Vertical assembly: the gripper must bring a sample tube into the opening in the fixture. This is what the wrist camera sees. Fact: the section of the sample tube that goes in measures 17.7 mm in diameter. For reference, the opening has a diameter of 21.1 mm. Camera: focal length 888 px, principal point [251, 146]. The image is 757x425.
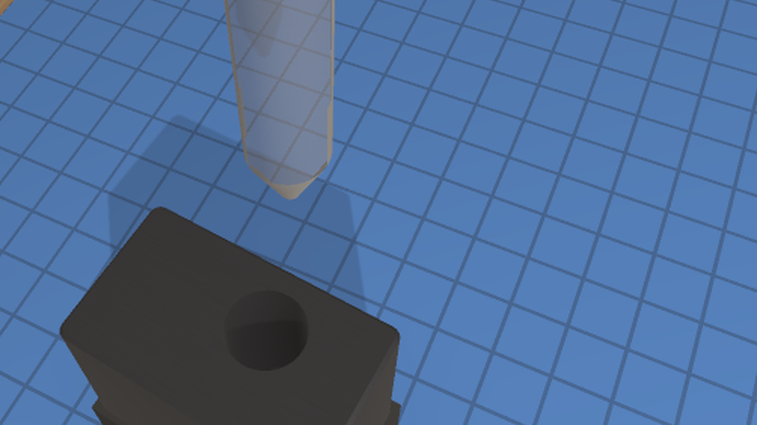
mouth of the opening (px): [265, 329]
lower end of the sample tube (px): [290, 190]
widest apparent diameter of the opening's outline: 86 px
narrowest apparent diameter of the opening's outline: 80 px
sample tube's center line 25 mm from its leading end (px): [286, 120]
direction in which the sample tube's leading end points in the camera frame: [0.07, 0.58, 0.81]
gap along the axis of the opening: 43 mm
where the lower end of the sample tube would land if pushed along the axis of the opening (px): [297, 283]
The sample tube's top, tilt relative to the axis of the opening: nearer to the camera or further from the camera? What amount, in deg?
1° nearer
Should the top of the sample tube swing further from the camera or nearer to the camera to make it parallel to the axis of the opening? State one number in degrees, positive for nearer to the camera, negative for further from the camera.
-1
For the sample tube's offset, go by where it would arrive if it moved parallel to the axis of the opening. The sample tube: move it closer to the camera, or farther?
Closer
